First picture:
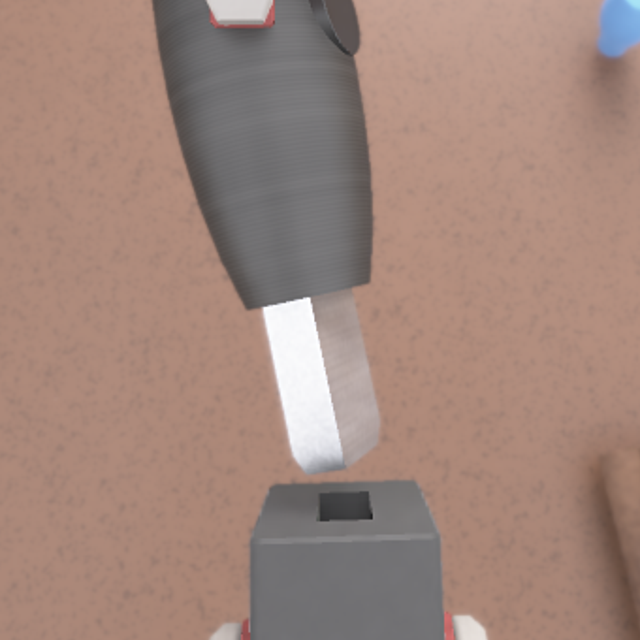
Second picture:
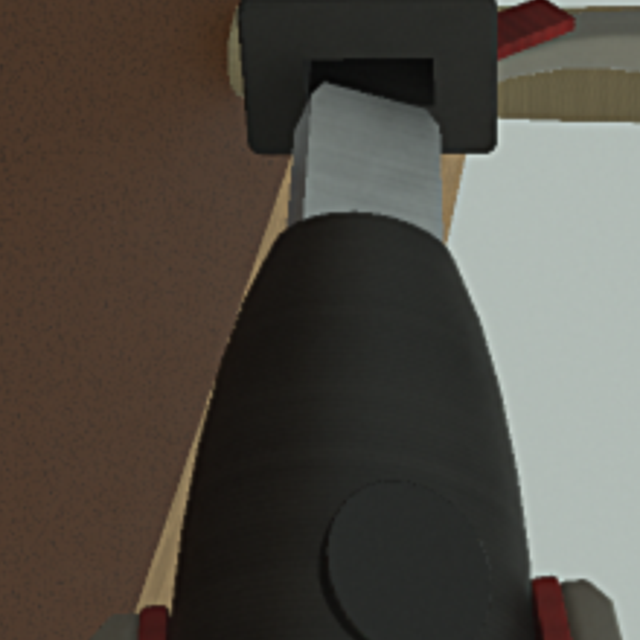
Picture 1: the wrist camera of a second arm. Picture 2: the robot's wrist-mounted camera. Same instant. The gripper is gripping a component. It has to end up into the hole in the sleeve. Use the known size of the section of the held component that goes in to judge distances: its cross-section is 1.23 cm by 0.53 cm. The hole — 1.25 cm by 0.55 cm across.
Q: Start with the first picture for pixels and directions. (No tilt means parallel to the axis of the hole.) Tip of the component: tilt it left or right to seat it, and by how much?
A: Left by 11°
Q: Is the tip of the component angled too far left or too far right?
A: Too far right
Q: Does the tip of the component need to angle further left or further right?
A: Further left
